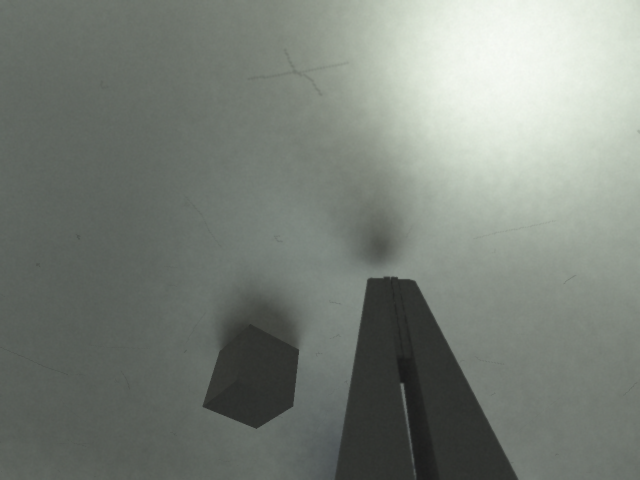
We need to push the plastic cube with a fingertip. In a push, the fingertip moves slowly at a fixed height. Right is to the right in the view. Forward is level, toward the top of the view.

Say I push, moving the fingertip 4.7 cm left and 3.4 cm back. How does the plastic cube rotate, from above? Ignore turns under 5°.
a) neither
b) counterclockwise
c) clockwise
b

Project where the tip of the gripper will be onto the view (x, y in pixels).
[234, 357]

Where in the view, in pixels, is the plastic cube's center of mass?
[253, 376]
